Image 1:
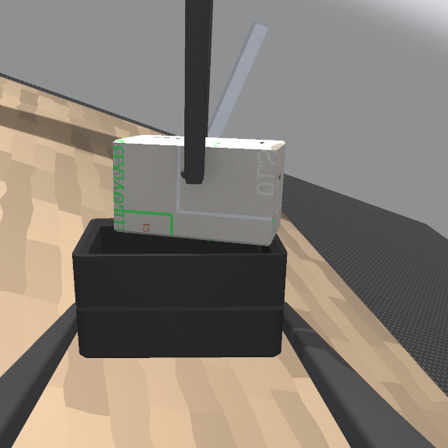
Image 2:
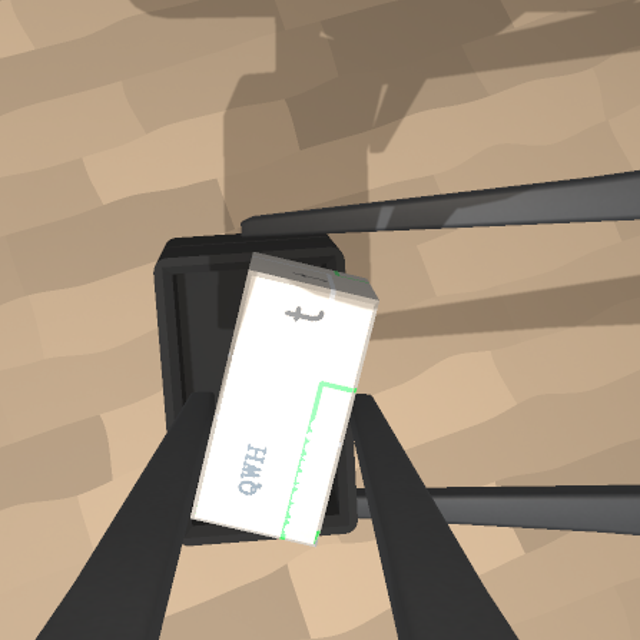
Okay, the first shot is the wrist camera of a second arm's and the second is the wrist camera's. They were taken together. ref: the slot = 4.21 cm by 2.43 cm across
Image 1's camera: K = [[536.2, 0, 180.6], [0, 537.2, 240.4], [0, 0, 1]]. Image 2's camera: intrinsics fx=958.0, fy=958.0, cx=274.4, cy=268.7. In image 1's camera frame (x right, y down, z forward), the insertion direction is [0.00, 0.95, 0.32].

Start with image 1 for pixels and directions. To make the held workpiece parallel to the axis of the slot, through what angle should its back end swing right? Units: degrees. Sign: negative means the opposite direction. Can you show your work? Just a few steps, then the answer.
Leading end at x=199, y=229
10 mm back along its center line: x=200, y=187
If it were straight, that would be at x=199, y=188
The difference has a component of 1.0 px right
At about 4.35 px/mm, that's 1.0 / 4.35 = 0.2 mm
Its back end leans asin(0.2 / 10) = 1° that way, so its leading end points left
Final answer: -1
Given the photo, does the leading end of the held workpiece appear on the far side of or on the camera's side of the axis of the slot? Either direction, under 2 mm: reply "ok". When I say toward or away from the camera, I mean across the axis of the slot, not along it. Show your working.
Image 1: leading end at x=199, y=229, slot at x=179, y=234
Image 2: leading end at x=283, y=374, slot at x=258, y=399
Let g be the gap along the axis, d the offset away from image 1's camera, and s the offset to the right in image 1
s ≈ 4.7 mm
In image 1 it looks 1.1 mm out along the axis: 0.95 g + 0.31 d - 0.01 s = 1.1
In image 2 it looks 4.3 mm across the axis (right is positive): -1.0 d + 0.05 s = 4.3
Solving: g = 2.5 mm, d = -4.1 mm
Final answer: Camera's side
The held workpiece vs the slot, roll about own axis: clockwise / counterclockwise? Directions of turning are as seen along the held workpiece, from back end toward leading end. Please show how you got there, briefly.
Across its leading end, its midline runs from x=130, y=223 to x=272, y=236
Matched to the slot, that would run from x=126, y=228 to x=272, y=231
So it's rolled about 17° clockwise
Final answer: Clockwise
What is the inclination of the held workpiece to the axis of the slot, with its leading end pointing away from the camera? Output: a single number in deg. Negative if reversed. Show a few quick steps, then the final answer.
If it were straight, the held workpiece would be seen about 73° from end-on
It's seen about 76° from end-on
Its back end leans 76 - 73 = 3° away from the camera, so its leading end points towards the camera
Final answer: -3
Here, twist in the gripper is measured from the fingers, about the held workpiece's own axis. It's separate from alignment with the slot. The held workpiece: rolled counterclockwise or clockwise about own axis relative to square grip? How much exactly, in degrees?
13° clockwise
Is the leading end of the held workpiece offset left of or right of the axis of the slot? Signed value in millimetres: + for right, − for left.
4.7
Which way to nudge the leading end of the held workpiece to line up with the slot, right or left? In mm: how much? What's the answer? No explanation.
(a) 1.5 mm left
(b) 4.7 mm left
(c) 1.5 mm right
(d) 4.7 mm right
b
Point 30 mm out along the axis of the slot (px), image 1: x=179, y=108
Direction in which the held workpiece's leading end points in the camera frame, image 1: [-0.02, 0.96, 0.26]
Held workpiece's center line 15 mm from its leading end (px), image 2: x=283, y=400
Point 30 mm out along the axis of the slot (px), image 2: x=265, y=468
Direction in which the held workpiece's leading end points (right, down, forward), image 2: [0.01, -0.14, 0.99]
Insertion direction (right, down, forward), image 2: [-0.05, -0.16, 0.99]
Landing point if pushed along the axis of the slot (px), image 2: x=282, y=370
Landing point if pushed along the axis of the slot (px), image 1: x=199, y=240
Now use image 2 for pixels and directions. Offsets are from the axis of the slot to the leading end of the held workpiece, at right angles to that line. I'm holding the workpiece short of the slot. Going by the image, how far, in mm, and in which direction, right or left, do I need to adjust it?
4.5 mm, left
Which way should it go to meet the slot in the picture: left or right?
Left
